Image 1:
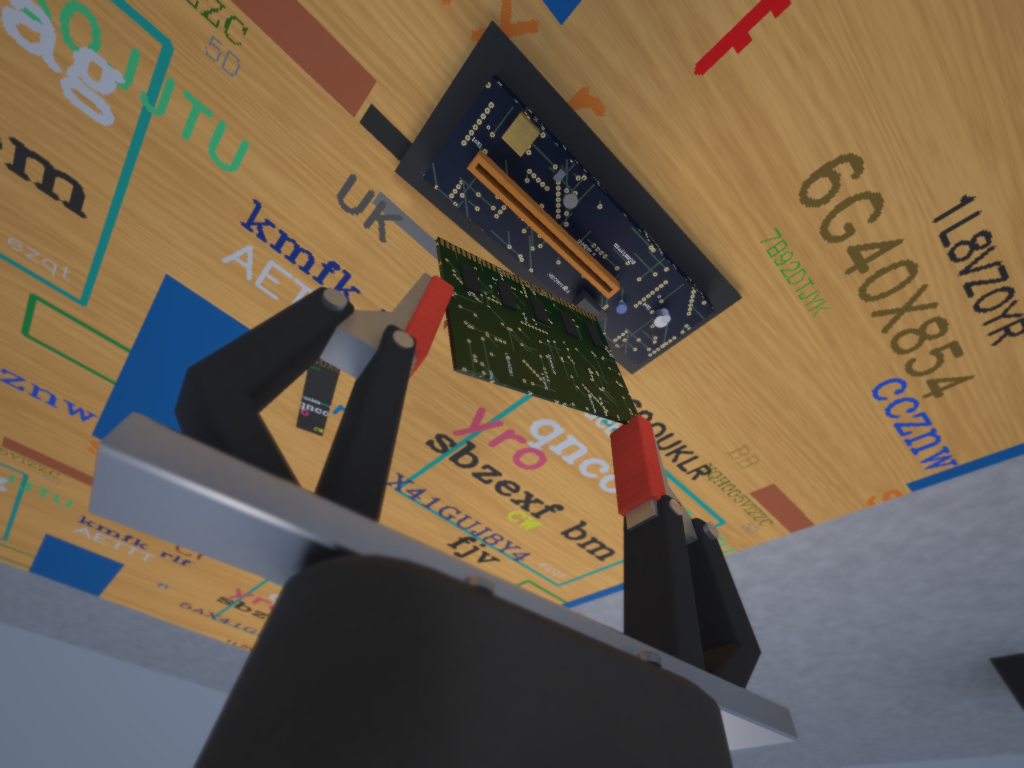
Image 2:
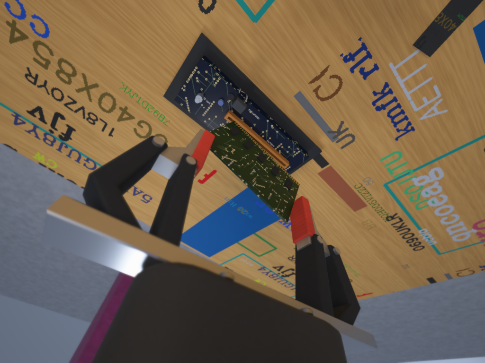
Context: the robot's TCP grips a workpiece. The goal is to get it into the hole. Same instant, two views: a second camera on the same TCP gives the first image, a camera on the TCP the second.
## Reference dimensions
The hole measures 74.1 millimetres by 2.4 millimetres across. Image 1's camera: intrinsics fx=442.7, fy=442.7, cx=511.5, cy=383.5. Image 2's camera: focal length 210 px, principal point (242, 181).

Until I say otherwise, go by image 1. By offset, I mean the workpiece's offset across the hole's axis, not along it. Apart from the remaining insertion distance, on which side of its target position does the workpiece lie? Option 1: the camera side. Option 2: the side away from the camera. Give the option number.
2
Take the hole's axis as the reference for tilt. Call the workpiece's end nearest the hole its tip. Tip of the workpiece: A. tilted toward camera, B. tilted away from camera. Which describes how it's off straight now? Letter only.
A
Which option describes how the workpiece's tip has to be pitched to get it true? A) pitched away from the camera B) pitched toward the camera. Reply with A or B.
A
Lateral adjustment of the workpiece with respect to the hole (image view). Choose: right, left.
Right
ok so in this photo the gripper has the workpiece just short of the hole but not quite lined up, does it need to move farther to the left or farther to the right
farther to the right
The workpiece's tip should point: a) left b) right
b
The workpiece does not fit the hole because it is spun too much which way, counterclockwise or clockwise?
counterclockwise
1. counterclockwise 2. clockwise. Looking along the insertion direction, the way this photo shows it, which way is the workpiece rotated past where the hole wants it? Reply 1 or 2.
1
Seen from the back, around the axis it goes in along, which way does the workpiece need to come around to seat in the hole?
Clockwise
